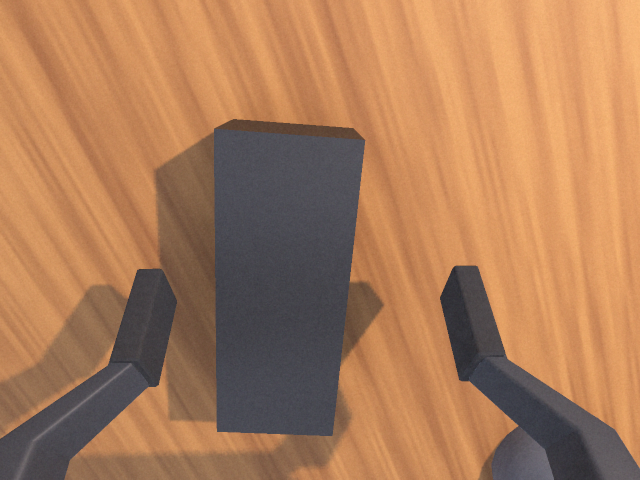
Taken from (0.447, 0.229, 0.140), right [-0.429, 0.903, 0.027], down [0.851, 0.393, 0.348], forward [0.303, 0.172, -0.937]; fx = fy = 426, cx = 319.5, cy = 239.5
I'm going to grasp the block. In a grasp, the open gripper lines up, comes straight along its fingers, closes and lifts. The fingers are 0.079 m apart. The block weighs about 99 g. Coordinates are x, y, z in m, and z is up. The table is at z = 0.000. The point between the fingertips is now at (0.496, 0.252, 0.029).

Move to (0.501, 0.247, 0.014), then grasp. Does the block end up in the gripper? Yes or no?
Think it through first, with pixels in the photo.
Open fingertips: (166, 270) and (411, 268)
Their height above the table: 0.014 m
Way in: clear.
The fingers overlap it by 0.023 m from their tips.
Width at the pads: 0.039 m
Once gripped, the pads press on it head-on.
Weight: about 99 g
Center of mass: (284, 281)
The pads can hold that.
Answer: Yes

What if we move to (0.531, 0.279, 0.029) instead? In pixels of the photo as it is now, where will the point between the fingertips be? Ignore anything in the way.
(340, 402)
